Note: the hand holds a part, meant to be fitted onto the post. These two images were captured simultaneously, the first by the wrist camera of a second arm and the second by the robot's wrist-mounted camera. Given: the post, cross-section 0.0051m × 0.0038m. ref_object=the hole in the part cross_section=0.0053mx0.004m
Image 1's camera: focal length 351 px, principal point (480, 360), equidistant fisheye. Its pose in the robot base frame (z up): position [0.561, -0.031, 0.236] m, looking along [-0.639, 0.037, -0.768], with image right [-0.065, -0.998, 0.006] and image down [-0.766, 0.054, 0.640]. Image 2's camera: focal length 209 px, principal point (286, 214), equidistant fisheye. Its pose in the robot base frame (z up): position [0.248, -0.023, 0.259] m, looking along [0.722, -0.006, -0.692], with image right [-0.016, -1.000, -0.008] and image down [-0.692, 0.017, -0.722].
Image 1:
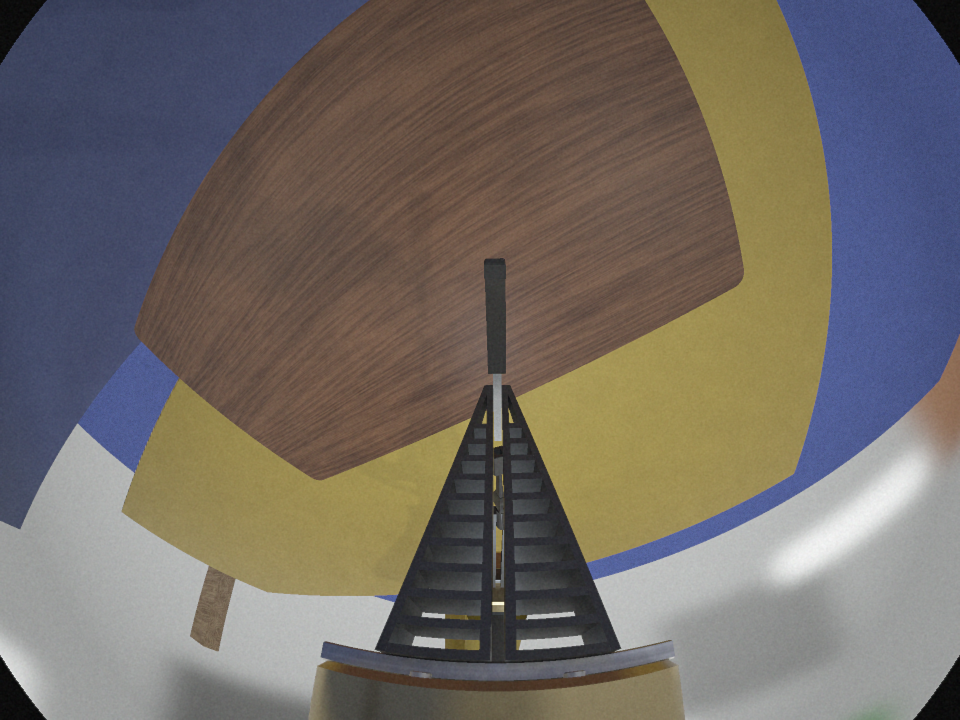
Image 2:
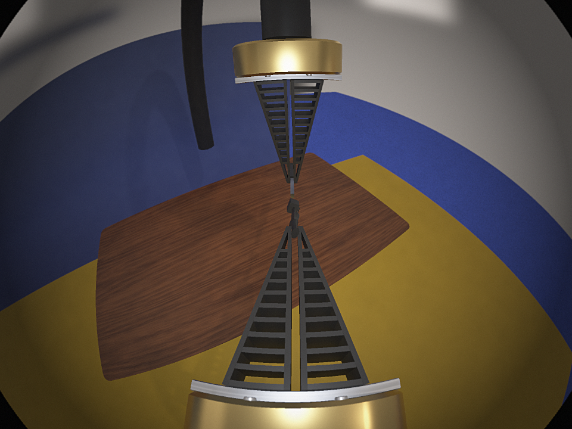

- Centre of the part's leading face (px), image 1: (498, 451)
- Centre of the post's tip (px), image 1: (497, 437)
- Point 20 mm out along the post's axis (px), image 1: (498, 464)
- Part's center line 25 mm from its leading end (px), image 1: (499, 486)
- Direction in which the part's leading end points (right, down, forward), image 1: [-0.05, -0.94, -0.34]
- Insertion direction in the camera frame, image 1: [-0.04, -0.87, -0.48]
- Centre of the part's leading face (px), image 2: (292, 203)
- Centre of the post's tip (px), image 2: (292, 195)
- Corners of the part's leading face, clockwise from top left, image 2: (290, 197), (298, 200), (295, 209), (286, 207)
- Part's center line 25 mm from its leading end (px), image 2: (293, 214)
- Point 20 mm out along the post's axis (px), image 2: (292, 205)
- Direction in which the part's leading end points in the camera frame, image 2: [0.00, -0.40, 0.92]
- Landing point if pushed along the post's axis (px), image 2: (292, 197)
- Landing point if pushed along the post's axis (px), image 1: (498, 434)
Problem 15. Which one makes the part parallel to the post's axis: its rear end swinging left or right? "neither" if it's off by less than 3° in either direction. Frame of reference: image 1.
neither
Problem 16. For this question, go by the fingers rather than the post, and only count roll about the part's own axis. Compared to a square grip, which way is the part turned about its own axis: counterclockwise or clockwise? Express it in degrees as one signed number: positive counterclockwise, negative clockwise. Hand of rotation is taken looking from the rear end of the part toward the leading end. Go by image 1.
-21
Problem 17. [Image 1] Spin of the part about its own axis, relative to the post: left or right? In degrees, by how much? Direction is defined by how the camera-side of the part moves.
Right, 22°
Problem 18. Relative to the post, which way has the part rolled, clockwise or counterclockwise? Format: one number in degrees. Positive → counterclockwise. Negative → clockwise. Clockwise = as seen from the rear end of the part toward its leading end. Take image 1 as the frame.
-22
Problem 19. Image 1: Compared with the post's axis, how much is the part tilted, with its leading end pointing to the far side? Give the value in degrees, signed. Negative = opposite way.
+9
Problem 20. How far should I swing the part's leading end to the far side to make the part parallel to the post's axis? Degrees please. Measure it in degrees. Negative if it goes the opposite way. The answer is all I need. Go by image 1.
-9
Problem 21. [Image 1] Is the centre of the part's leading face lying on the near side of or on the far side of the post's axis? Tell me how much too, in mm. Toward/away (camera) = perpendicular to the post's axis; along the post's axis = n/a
Far side, 2.3 mm
